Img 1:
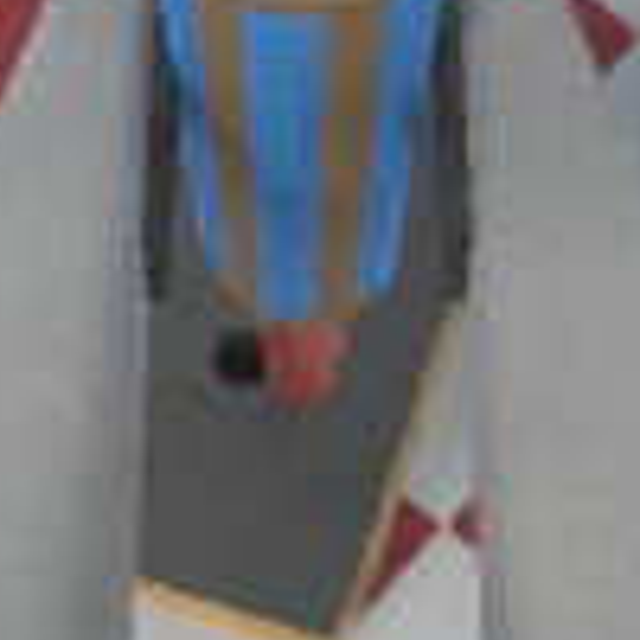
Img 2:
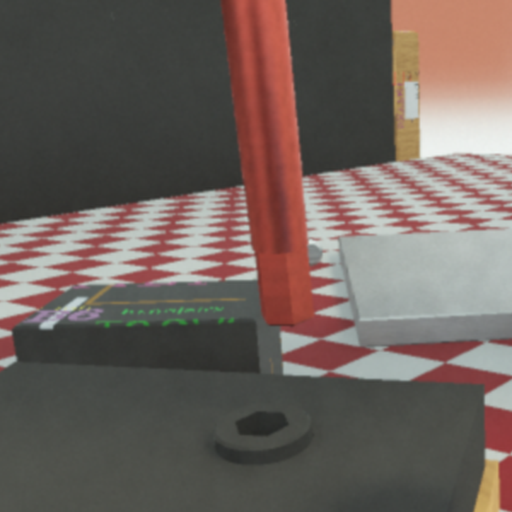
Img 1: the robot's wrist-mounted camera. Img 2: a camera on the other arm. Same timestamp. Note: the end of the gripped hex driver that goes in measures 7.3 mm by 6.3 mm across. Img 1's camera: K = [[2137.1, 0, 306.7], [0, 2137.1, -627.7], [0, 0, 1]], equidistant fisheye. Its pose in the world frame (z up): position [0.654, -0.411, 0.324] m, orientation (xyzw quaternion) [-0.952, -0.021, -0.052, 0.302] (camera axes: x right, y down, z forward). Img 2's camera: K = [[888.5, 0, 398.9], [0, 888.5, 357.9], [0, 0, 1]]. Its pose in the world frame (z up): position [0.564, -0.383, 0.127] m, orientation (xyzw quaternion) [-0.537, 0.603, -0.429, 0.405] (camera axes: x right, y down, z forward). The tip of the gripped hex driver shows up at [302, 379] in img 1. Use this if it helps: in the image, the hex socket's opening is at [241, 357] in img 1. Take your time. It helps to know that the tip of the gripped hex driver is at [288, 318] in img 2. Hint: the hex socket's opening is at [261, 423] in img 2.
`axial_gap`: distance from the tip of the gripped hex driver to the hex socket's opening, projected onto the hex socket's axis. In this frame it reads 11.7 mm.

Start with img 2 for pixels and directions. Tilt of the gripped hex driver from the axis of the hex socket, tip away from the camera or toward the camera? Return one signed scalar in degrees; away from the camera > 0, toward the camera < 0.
0
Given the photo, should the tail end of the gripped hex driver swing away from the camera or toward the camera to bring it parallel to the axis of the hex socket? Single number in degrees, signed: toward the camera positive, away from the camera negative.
0
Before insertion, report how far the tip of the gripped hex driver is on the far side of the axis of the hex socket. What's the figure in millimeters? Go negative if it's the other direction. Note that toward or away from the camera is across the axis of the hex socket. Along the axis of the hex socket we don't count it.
6.4
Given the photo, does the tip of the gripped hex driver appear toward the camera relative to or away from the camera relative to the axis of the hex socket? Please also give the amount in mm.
6.4 mm away
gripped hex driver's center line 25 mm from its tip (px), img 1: [303, 333]
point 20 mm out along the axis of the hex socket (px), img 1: [236, 321]
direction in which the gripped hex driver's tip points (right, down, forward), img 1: [0.00, 0.61, 0.80]
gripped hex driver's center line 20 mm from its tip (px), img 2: [271, 167]
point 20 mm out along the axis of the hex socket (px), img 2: [242, 278]
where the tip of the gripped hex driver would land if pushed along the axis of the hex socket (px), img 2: [296, 397]
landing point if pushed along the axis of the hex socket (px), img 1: [302, 397]
